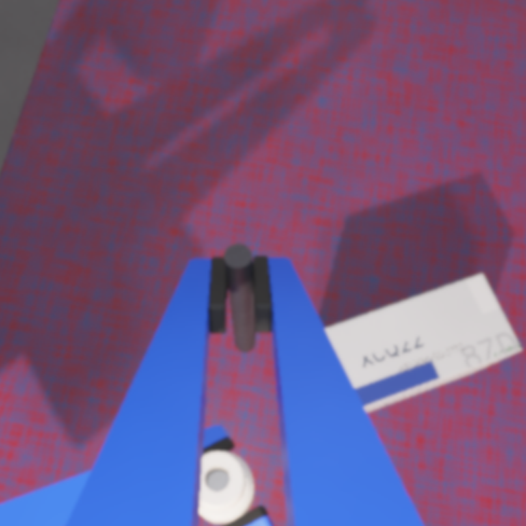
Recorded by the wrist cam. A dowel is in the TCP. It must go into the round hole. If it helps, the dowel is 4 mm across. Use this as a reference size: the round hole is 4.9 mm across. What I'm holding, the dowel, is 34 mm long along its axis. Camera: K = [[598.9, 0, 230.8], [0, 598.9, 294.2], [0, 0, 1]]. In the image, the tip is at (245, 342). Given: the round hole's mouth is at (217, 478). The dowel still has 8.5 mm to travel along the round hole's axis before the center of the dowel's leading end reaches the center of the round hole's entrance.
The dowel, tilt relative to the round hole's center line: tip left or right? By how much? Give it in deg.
0°

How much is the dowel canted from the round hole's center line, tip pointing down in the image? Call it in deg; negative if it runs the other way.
+1

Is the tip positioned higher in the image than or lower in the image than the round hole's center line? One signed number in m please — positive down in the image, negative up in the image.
-0.0242

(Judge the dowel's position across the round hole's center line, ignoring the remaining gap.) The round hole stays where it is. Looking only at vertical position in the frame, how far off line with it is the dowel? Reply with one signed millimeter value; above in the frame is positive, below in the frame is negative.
+24.2 mm

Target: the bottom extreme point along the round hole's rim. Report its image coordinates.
(217, 492)

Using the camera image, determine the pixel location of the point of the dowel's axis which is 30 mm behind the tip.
(238, 268)

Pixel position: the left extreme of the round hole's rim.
(204, 478)

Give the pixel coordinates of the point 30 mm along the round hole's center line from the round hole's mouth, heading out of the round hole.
(203, 450)

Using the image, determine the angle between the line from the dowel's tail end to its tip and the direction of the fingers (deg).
59°

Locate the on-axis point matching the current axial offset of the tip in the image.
(214, 472)

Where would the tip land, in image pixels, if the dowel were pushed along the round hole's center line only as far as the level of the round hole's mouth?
(246, 356)

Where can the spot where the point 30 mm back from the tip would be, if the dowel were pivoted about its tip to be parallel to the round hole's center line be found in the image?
(240, 272)
